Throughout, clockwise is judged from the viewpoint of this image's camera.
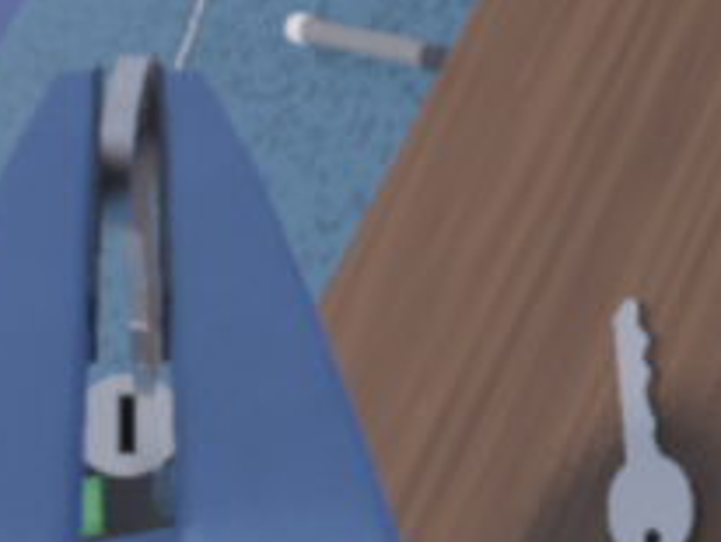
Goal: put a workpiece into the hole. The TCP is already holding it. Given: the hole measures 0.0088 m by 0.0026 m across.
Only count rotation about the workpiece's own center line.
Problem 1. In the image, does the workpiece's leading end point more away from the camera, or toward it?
away
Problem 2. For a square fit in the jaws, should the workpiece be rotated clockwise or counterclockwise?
counterclockwise
